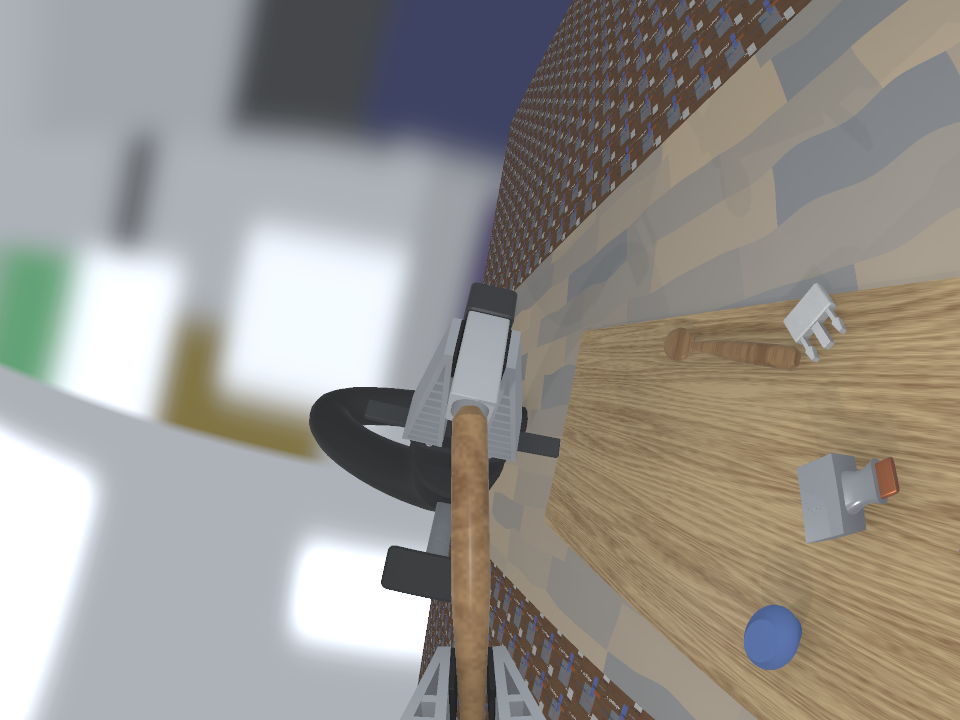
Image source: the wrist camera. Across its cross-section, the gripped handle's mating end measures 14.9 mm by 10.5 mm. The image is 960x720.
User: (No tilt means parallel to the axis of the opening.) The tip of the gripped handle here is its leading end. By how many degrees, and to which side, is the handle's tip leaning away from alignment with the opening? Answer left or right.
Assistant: 10 degrees, left
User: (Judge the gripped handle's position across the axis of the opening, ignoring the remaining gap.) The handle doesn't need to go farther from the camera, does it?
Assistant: Yes, it does.
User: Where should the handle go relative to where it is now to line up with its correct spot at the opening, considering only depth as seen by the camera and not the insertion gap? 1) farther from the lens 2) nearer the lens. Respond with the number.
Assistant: 1
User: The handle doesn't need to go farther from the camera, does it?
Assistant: Yes, it does.
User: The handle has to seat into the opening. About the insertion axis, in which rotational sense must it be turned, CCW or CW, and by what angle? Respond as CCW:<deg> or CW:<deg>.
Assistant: CW:10
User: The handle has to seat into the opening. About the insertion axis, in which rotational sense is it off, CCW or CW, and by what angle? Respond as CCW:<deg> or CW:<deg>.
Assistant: CCW:10
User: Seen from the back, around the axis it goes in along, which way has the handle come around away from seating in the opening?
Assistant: Counterclockwise
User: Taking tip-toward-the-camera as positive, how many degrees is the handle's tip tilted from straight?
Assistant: 5 degrees
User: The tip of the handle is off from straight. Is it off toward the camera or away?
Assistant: toward
